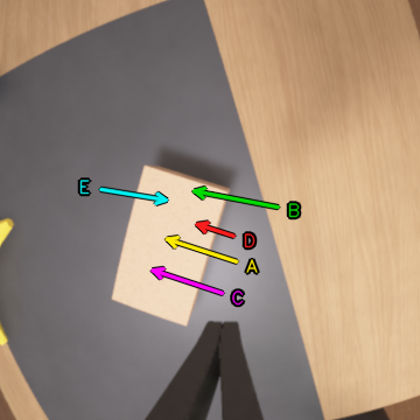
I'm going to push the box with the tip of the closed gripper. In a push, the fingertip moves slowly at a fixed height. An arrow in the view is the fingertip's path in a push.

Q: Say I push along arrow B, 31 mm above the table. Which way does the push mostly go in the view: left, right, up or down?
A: left

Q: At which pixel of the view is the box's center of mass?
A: (170, 244)

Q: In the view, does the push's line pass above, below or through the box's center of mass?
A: Above it

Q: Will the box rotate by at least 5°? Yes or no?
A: Yes
